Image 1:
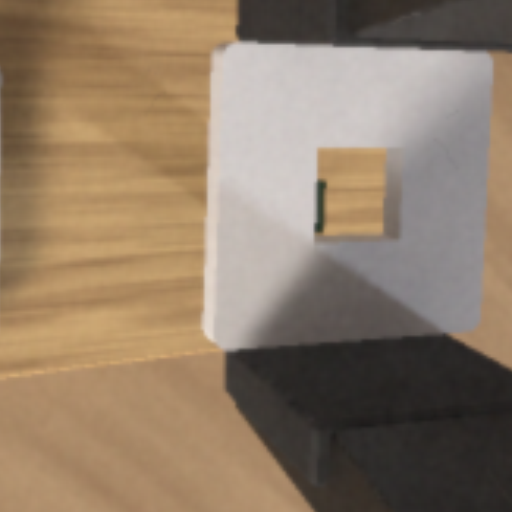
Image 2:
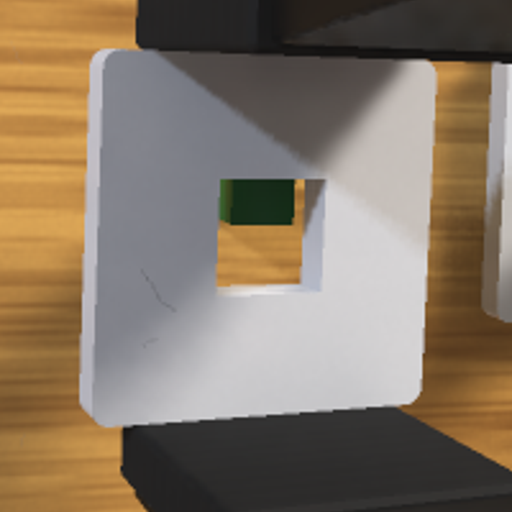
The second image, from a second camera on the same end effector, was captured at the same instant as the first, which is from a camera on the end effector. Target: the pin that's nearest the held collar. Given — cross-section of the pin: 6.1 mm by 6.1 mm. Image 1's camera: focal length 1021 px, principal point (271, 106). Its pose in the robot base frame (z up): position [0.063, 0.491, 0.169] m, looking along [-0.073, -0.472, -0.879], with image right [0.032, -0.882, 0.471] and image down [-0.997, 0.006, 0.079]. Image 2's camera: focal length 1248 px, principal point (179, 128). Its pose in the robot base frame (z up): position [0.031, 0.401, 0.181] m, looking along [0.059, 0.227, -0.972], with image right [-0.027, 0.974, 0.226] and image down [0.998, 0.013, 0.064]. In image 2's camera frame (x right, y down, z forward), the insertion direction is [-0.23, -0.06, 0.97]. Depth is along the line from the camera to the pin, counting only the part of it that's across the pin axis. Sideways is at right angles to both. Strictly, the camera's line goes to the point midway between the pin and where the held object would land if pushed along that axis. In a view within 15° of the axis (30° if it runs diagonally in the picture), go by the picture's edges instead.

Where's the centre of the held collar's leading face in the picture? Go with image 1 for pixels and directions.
(343, 189)
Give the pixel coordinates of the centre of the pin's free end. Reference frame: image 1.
(301, 208)
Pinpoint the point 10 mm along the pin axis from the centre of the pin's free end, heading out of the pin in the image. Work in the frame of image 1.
(350, 225)
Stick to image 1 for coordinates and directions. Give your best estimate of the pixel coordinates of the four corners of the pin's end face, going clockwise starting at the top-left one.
(278, 182), (326, 180), (324, 234), (276, 237)
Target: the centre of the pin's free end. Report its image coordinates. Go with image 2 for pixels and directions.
(263, 192)
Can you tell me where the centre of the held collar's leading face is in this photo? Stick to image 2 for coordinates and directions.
(252, 229)
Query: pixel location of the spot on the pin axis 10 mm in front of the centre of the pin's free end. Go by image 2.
(297, 205)
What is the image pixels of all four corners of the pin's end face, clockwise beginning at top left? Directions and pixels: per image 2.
(232, 158), (295, 159), (293, 224), (230, 224)
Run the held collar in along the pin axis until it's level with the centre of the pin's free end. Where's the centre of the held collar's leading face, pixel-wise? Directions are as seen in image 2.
(237, 222)
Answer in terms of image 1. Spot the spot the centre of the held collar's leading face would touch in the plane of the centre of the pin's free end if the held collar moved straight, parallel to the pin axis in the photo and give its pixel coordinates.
(320, 183)
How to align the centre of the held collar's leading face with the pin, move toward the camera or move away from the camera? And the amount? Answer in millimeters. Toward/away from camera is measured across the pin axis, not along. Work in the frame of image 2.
1.1 mm away
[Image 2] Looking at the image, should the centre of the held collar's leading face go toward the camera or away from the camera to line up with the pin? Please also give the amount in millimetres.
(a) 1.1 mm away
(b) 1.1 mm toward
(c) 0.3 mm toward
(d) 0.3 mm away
a
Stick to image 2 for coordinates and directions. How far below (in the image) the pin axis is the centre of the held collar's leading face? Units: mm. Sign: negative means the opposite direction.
+3.5
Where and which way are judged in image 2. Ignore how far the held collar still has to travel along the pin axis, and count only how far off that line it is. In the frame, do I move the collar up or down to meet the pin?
up
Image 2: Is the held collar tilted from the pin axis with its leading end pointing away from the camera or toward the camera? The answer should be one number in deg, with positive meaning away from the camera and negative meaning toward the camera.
-7
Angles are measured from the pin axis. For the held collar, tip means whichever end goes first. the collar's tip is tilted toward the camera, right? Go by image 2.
yes
